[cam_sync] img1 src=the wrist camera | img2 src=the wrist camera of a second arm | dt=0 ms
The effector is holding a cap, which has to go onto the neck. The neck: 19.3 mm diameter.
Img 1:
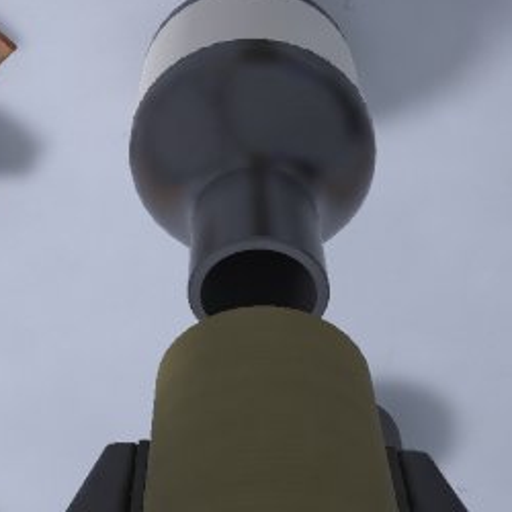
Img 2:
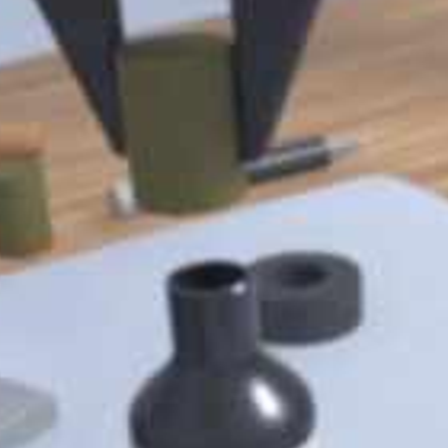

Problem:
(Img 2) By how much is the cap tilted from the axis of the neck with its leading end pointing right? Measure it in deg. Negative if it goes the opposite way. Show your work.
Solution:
Leading end at [190, 197]
30 mm back along its center line: [175, 52]
If it were straight, that would be at [175, 52]
The difference has a component of 0.0 px right
At about 5.15 px/mm, that's 0.0 / 5.15 = 0.0 mm
Its rear end leans asin(0.0 / 30) = 0° that way
Answer: 0
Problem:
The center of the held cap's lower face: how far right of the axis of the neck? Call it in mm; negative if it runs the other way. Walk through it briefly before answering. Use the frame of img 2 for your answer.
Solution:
Leading end at [190, 197], neck at [209, 276]
Gap along the axis ≈ 20.0 mm
Pushed straight on, it lands at [199, 287]
Its miss has a component of 10.9 px left
Scale that way ≈ 4.75 px/mm
Offset = 10.9 / 4.75 = 2.3 mm
Answer: -2.3
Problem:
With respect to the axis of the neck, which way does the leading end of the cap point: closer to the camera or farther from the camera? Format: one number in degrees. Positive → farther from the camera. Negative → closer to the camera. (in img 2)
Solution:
0
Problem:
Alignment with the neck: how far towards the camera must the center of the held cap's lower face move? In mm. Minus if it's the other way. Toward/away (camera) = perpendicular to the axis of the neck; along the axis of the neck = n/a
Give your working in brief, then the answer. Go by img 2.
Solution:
Img 2: leading end at [190, 197], neck at [209, 276]
Img 1: leading end at [263, 386], neck at [258, 295]
Let g be the gap along the axis, d the offset away from img 2's camera, and s the offset to the right in img 2
s ≈ -2.3 mm
In img 2 it looks 16.3 mm out along the axis: 0.92 g + 0.39 d = 16.3
In img 1 it looks 0.0 mm across the axis (right is positive): 0.39 d - 0.92 s = 0.0
Solving: g = 20.0 mm, d = -5.4 mm
Answer: -5.4
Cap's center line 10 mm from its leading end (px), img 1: [267, 470]
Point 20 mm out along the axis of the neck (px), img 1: [264, 424]
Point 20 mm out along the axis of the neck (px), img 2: [200, 187]
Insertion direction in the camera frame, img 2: [0.11, 0.89, 0.44]
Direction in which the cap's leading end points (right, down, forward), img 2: [0.11, 0.89, 0.44]
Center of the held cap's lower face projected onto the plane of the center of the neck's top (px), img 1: [257, 261]
